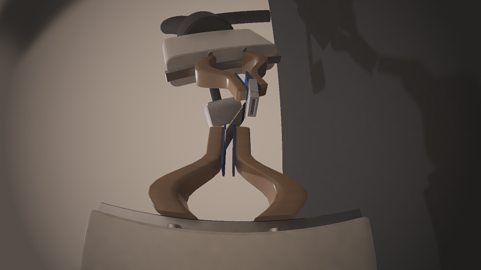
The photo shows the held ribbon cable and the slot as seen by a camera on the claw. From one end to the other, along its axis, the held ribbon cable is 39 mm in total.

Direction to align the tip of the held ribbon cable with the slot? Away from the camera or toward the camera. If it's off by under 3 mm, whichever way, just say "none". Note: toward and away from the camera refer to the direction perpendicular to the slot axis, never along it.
none
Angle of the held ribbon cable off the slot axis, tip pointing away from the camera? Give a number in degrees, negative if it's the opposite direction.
19
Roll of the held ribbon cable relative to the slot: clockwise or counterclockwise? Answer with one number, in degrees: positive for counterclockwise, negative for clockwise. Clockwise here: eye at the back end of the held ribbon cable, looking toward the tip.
1
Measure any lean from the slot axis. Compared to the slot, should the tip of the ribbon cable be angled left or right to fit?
Left.
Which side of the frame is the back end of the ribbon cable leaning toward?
Left
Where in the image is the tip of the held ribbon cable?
(245, 109)
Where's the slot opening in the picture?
(253, 107)
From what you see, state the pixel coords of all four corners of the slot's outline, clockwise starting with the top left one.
(252, 99), (256, 99), (253, 114), (250, 114)
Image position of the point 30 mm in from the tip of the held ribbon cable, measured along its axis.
(231, 131)
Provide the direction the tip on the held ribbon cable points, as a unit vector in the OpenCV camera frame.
[0.28, -0.52, 0.81]
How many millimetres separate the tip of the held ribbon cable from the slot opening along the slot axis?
2.8 mm
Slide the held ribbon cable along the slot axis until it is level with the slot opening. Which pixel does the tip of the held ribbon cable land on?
(245, 106)
